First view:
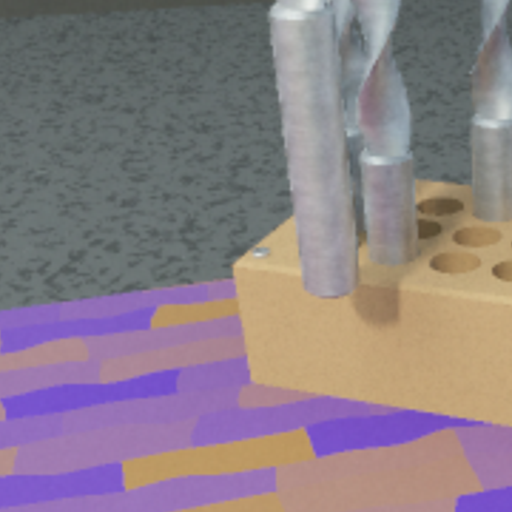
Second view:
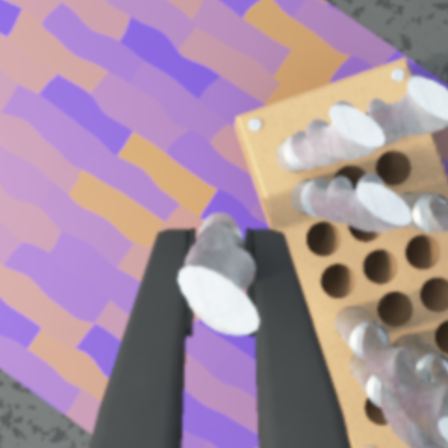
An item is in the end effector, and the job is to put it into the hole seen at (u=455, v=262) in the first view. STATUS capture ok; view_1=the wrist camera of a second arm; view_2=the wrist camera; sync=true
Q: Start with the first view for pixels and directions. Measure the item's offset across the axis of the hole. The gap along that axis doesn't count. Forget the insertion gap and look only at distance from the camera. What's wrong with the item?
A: Too close to the camera.
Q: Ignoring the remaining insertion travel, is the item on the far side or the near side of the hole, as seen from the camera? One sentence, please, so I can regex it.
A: It is on the near side.
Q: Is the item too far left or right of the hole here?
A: left
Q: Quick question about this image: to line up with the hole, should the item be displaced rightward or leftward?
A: It should be displaced rightward.
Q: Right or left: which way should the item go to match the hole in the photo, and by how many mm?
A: Right, 29.3 mm
